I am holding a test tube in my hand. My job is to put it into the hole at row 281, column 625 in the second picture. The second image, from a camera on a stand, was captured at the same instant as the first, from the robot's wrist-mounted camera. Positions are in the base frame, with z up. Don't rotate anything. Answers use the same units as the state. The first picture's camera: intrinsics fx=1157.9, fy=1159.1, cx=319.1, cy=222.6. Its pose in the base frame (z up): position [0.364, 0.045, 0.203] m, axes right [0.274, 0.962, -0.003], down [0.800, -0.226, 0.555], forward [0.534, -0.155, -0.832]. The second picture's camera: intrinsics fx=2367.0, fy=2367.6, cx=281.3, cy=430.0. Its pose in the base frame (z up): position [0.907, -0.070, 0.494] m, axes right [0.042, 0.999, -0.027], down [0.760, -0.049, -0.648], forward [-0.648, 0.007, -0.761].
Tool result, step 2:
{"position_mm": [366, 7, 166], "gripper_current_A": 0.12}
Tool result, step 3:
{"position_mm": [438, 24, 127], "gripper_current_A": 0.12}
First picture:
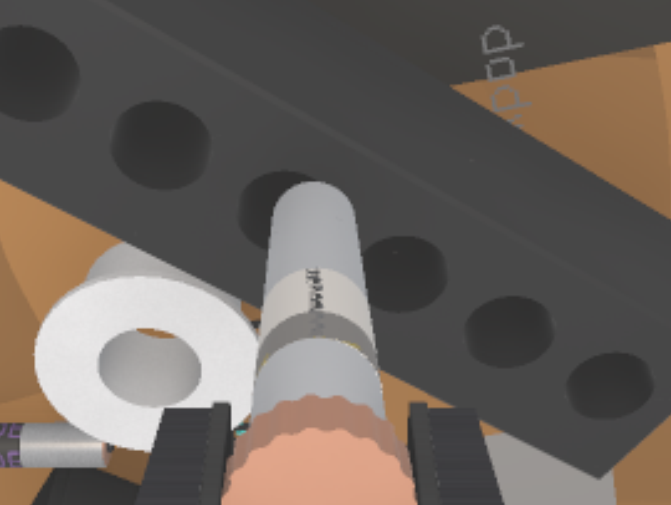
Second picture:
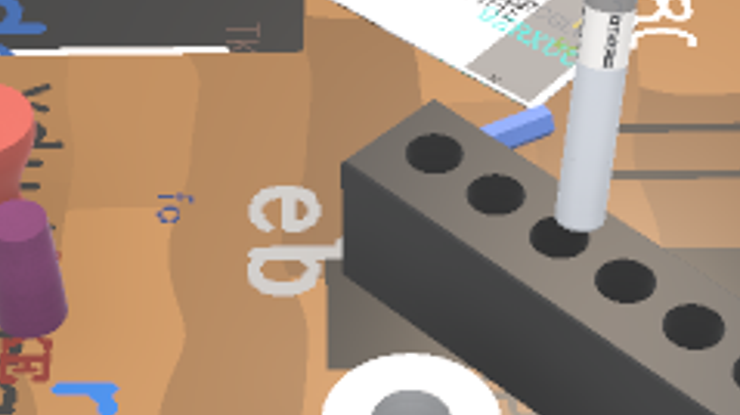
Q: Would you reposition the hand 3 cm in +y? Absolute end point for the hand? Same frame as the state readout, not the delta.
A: [438, 54, 127]
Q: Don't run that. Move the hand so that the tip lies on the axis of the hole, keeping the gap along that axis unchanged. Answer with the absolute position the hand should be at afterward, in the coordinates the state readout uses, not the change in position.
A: [456, 34, 127]
